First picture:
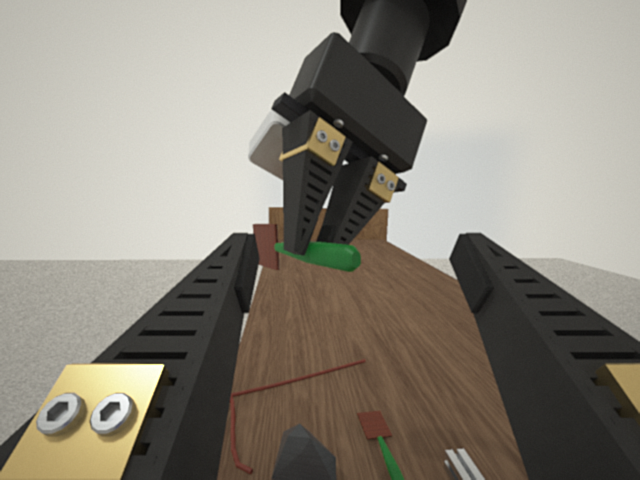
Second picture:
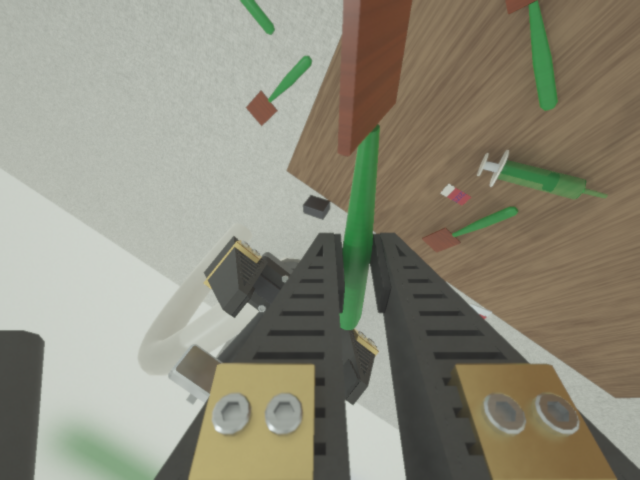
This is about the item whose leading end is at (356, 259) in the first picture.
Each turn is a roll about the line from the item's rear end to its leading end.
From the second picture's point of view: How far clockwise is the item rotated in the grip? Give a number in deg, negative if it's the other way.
+27
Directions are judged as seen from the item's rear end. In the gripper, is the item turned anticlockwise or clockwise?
clockwise
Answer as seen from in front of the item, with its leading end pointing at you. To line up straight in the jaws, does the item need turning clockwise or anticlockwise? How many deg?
clockwise, 27 deg
